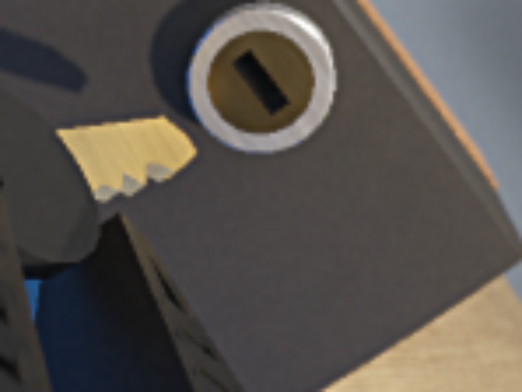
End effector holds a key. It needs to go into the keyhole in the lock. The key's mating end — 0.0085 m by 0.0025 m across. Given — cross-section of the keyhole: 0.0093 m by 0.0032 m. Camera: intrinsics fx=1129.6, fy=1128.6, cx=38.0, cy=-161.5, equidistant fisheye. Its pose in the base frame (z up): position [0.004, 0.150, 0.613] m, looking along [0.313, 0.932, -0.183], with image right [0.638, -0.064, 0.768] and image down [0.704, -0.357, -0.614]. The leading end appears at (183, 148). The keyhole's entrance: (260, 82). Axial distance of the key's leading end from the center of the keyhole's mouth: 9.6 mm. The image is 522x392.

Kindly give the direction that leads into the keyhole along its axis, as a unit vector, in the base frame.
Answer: [0.44, 0.90, 0.00]

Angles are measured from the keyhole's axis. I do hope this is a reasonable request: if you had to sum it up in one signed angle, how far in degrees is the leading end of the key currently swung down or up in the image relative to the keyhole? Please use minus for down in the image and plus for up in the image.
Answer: -9°

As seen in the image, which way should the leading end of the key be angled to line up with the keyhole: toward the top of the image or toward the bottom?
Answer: top

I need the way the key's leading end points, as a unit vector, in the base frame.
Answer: [0.71, 0.68, 0.16]

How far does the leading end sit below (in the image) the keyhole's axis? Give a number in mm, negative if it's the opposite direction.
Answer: +6.8

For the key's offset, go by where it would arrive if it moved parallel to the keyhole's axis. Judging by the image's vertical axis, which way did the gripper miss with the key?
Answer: Down

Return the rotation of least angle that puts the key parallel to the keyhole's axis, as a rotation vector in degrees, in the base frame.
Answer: [-8, 4, 20]

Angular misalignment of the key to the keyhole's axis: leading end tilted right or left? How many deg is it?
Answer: right, 19 degrees

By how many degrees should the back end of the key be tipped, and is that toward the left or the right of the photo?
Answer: 19°, toward the right.

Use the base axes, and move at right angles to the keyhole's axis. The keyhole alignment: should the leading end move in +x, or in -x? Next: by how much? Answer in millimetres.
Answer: +x, 0.3 mm
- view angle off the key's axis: 25 degrees
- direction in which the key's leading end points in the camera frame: [0.53, 0.16, 0.83]
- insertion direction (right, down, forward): [0.23, -0.01, 0.97]
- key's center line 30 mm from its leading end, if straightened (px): (153, 228)
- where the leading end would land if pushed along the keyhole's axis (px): (191, 129)
